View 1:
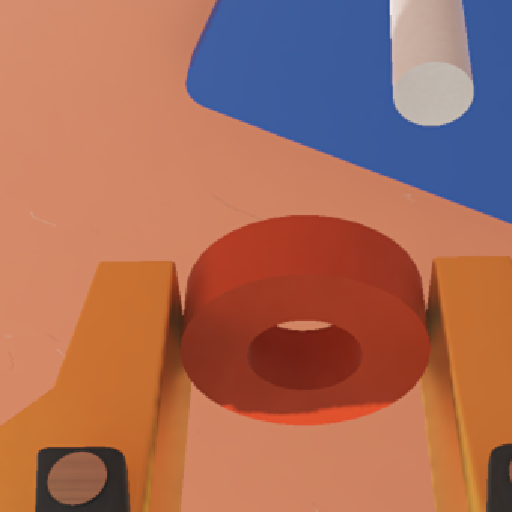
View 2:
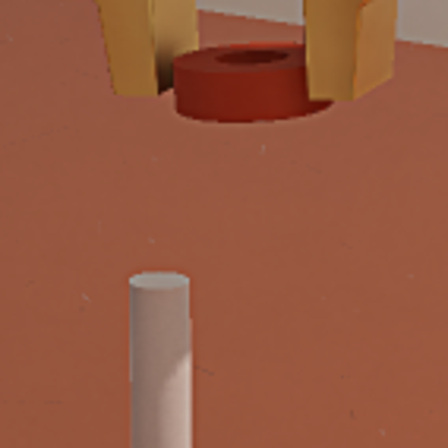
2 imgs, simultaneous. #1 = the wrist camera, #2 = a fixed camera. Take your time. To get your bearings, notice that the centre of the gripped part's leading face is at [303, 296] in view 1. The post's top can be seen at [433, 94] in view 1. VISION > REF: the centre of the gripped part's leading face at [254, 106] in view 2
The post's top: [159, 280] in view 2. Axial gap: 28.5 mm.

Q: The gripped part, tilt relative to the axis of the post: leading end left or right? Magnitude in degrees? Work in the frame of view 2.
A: right, 3°

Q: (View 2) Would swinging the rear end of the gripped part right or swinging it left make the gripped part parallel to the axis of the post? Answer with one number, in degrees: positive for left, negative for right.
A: -3

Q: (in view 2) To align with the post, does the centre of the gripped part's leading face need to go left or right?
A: left

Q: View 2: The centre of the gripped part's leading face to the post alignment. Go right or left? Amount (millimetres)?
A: left, 15.5 mm

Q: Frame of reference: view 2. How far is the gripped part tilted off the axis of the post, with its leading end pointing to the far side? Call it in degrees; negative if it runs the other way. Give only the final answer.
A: -2

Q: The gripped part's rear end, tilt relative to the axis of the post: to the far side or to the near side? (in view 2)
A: far side
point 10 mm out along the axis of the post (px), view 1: [437, 148]
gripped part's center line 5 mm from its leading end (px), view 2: [252, 75]
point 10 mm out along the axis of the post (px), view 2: [158, 219]
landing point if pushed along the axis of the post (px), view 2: [256, 281]
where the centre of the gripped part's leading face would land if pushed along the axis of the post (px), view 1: [314, 126]

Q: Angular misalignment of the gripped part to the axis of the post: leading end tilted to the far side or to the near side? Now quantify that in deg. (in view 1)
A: near side, 1°

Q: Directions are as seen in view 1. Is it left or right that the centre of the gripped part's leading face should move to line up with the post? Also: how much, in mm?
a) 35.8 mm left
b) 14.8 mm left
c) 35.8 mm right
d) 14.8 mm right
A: d

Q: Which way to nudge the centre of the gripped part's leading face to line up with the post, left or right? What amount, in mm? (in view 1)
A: right, 14.8 mm
